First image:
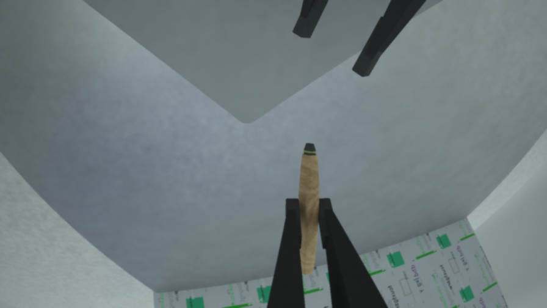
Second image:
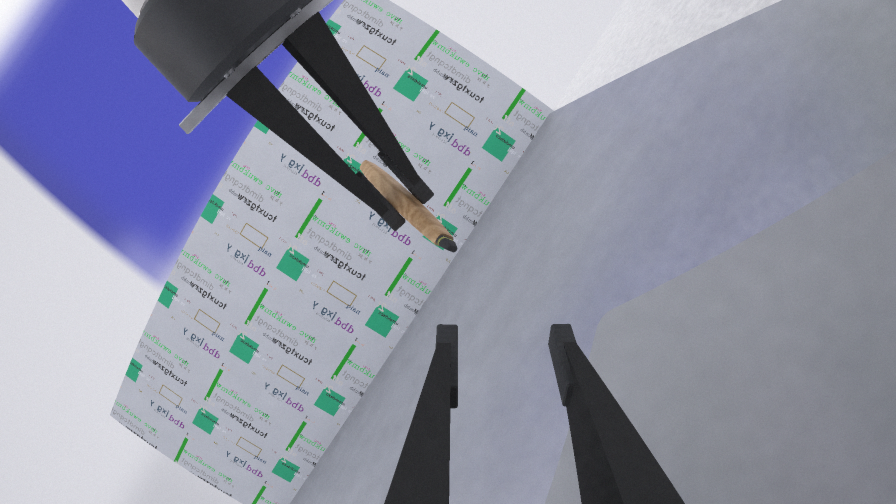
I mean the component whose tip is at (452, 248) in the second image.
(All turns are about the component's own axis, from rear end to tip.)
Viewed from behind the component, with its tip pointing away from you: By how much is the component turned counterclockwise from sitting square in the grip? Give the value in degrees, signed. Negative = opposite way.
-18
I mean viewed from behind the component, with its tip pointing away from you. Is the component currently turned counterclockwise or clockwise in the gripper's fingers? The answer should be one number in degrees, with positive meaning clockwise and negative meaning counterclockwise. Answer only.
18
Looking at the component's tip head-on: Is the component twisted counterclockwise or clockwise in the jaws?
counterclockwise
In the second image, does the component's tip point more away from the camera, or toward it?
toward
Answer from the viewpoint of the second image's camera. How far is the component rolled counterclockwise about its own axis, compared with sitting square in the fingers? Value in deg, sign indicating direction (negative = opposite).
18
